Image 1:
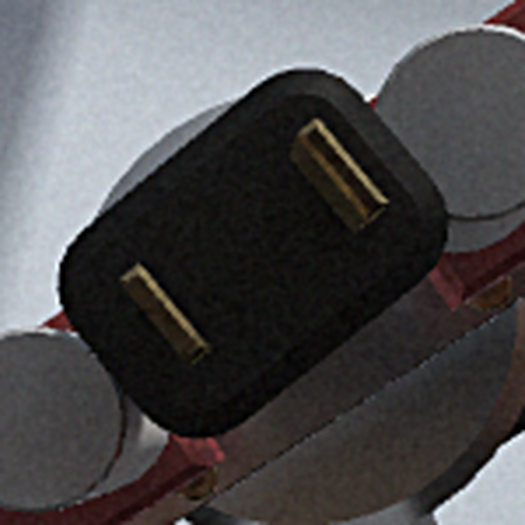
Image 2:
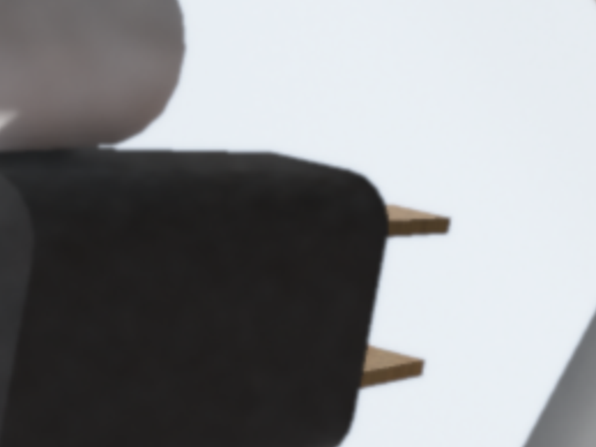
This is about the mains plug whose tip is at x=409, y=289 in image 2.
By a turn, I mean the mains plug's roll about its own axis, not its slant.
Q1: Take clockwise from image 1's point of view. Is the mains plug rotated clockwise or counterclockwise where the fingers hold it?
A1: counterclockwise

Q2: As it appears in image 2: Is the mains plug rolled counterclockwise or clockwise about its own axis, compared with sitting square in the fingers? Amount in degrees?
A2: clockwise, 5°

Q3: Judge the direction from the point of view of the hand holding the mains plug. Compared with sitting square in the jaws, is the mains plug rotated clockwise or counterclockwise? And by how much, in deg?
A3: clockwise, 5°
